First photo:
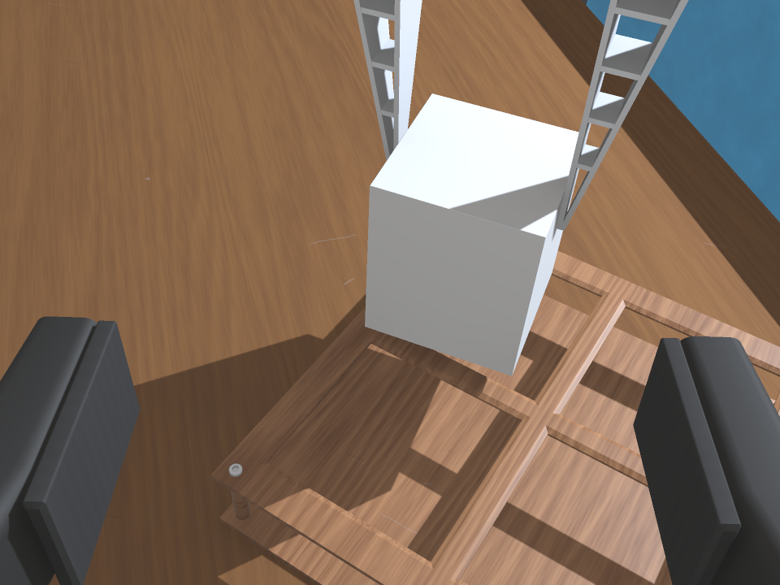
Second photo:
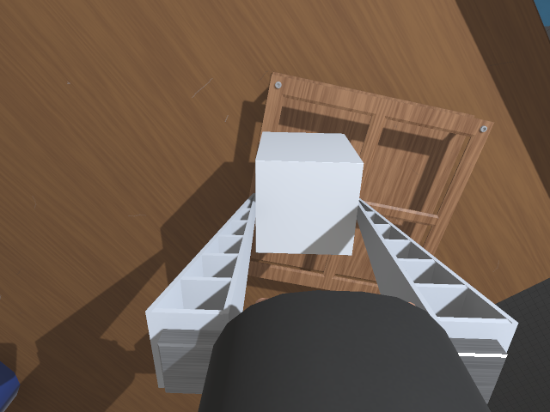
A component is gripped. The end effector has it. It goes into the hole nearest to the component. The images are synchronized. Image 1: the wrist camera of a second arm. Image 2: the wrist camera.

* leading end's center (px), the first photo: (461, 298)
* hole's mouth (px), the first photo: (496, 308)
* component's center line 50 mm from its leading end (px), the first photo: (478, 192)
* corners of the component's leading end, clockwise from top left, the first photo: (418, 232), (551, 273), (511, 376), (364, 326)
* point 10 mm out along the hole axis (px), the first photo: (500, 290)
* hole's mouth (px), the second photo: (317, 150)
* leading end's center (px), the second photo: (301, 171)
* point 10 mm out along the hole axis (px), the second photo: (318, 154)
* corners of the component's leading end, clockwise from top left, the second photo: (262, 131), (344, 133), (336, 207), (262, 205)
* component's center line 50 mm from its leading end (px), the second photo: (305, 200)
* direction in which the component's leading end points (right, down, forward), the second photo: [0.02, -0.42, 0.91]
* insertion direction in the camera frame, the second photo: [0.02, -0.41, 0.91]
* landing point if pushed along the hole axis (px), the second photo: (300, 166)
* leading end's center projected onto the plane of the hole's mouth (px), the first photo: (458, 320)
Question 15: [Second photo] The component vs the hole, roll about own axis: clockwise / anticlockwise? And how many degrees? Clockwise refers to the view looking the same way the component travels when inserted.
anticlockwise, 10.3°
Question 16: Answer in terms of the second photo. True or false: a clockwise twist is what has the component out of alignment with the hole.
False
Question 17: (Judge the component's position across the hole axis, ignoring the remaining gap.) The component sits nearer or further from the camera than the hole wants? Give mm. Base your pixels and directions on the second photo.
Further, 8.4 mm.
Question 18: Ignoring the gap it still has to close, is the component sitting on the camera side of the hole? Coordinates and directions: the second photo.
No
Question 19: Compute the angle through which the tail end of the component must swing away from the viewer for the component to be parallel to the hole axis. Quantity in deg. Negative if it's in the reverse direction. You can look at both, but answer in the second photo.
-0.5
